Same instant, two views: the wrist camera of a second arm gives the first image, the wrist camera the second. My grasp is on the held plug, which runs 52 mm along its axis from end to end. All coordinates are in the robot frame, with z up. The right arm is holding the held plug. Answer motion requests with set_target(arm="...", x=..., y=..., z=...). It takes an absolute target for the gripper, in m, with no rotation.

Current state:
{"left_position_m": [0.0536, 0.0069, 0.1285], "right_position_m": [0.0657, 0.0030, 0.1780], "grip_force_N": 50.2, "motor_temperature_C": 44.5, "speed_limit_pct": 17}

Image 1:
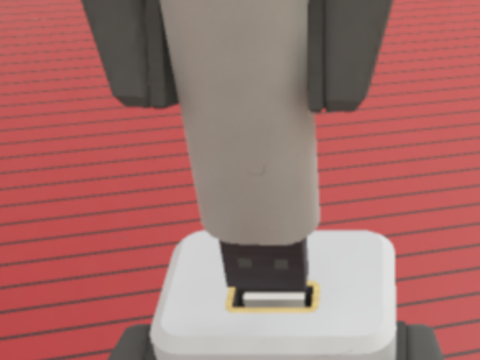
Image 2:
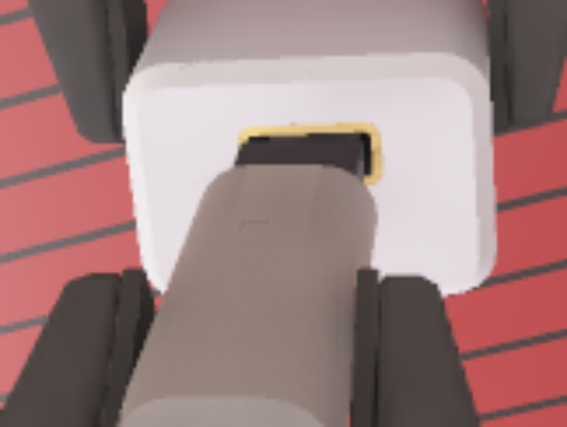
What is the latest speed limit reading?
17%
